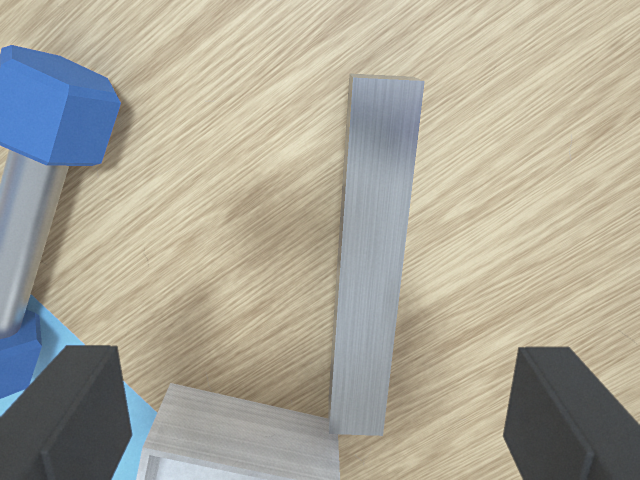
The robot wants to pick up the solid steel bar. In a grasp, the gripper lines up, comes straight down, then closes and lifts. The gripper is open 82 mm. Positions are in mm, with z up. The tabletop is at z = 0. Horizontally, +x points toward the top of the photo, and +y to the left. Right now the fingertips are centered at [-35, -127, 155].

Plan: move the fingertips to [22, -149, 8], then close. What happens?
It swings in the fingers, since they grip too far from its center of mass.
